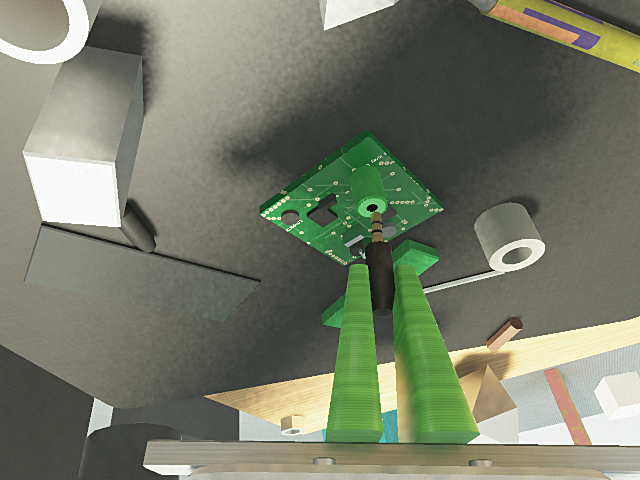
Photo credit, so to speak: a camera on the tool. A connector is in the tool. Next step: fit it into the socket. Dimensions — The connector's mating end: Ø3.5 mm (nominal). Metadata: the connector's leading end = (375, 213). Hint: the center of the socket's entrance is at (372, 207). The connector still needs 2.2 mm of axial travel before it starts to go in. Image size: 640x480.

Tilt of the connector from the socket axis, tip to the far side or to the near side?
Near side
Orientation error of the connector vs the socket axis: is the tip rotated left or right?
Right
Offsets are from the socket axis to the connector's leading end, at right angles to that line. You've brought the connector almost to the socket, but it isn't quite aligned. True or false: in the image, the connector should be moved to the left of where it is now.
True
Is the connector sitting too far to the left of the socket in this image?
No
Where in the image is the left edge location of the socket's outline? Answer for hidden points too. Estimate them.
(366, 209)
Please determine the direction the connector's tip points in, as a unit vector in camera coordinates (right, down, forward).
[0.01, -0.83, 0.55]
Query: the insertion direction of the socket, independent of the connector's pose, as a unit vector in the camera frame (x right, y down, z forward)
[-0.11, -0.78, 0.62]
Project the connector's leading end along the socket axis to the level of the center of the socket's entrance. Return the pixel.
(374, 208)
